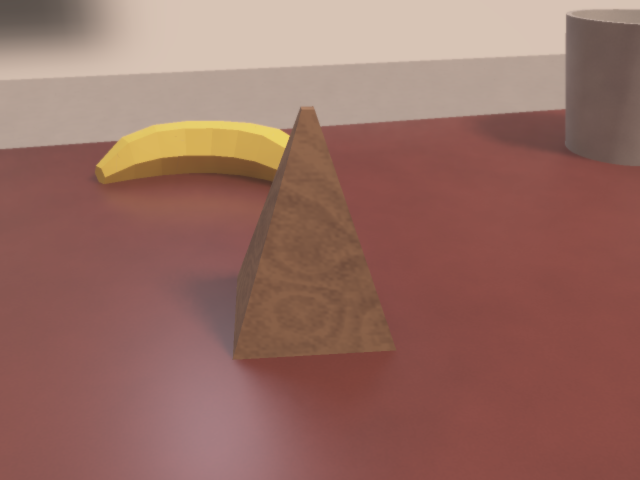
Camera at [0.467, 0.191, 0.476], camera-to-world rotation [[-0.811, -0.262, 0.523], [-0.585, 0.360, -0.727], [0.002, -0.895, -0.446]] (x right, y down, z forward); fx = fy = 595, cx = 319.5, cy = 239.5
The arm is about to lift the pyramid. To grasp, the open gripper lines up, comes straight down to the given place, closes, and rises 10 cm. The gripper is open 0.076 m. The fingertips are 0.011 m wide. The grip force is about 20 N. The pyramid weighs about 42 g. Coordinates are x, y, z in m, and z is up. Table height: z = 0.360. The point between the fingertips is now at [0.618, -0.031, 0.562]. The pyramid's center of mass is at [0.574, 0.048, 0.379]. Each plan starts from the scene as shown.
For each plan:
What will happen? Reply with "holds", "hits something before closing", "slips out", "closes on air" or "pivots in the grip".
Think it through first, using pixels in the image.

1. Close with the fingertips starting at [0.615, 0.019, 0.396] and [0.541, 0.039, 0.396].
Open fingertips: [270, 168] and [411, 232]
Their height above the table: 0.036 m
Way in: clear.
The fingers overlap it by 0.014 m from their tips.
They meet a corner or a slope.
That's too steep for friction to hold.
Answer: slips out

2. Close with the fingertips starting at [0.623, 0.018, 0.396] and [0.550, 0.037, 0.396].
Open fingertips: [256, 164] and [390, 225]
Their height above the table: 0.036 m
Way in: clear.
The fingers overlap it by 0.017 m from their tips.
They meet a corner or a slope.
That's too steep for friction to hold.
Answer: slips out

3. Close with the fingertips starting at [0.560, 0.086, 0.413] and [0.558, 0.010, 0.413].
Open fingertips: [263, 219] and [411, 148]
Their height above the table: 0.053 m
Way in: clear.
The fingers overlap it by 0.005 m from their tips.
They meet a corner or a slope.
That's too steep for friction to hold.
Answer: slips out

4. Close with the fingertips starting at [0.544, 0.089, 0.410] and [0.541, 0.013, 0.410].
Open fingertips: [306, 250] and [450, 167]
Their height above the table: 0.050 m
Way in: clear.
Between the pads: nothing. They close 0.013 m to the side of it.
Answer: closes on air

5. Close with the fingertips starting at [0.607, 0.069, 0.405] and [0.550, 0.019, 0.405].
Open fingertips: [190, 189] and [419, 181]
Their height above the table: 0.045 m
Way in: clear.
The fingers overlap it by 0.027 m from their tips.
Width at the pads: 0.021 m
Once gripped, the pads press on it about 20° from head-on.
Weight: about 42 g
Center of mass: [308, 261], 0.006 m horizontally from the middle of where it's gripped
The pads can hold that.
Answer: holds

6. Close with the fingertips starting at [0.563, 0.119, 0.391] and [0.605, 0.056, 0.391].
Open fingertips: [168, 345] and [225, 214]
Their height above the table: 0.031 m
Way in: clear.
Between the pads: nothing. They close 0.008 m to the side of it.
Answer: closes on air
